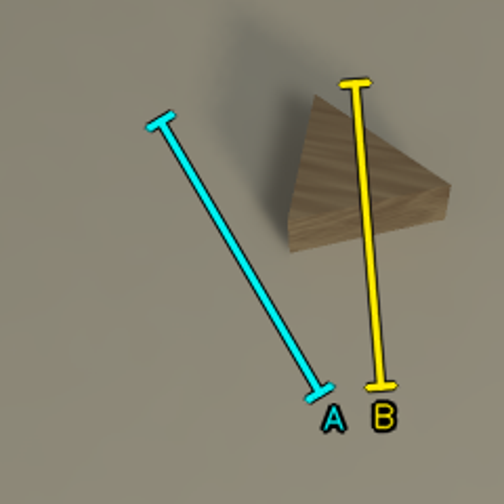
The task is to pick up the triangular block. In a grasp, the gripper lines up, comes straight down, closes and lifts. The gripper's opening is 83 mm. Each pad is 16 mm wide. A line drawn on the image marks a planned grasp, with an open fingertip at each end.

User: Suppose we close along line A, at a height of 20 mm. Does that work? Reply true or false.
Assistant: false
